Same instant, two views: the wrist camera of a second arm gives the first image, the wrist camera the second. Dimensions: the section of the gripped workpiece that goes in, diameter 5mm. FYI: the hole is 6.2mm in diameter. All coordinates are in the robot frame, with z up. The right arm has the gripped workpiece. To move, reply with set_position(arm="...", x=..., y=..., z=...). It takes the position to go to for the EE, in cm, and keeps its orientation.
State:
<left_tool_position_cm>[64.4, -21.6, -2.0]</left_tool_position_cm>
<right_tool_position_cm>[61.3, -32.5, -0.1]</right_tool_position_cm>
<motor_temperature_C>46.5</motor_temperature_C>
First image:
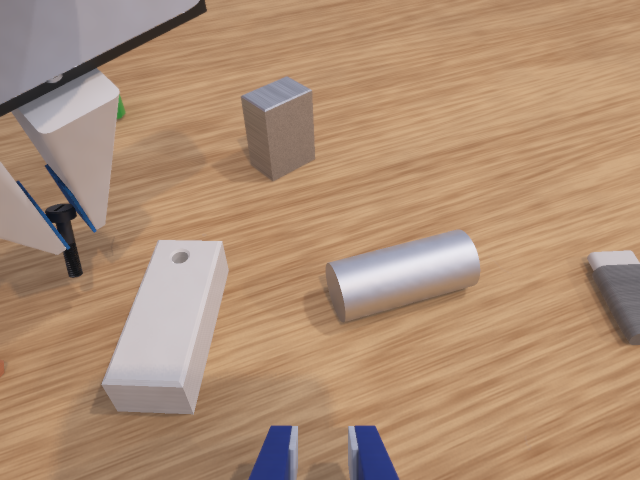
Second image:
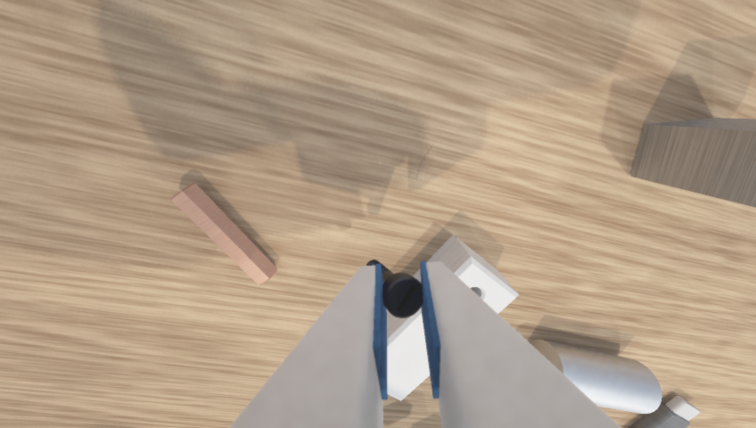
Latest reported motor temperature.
46.5 C

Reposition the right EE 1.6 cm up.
set_position(arm="right", x=61.3, y=-32.5, z=1.5)

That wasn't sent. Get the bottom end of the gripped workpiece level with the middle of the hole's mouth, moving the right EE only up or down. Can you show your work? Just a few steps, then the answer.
Now at [61.3, -32.5, -0.1]
Move by [0.0, 0.0, -0.1]
x: 61.3 + 0.0 = 61.3
y: -32.5 + 0.0 = -32.5
z: -0.1 - 0.1 = -0.2
Answer: set_position(arm="right", x=61.3, y=-32.5, z=-0.2)
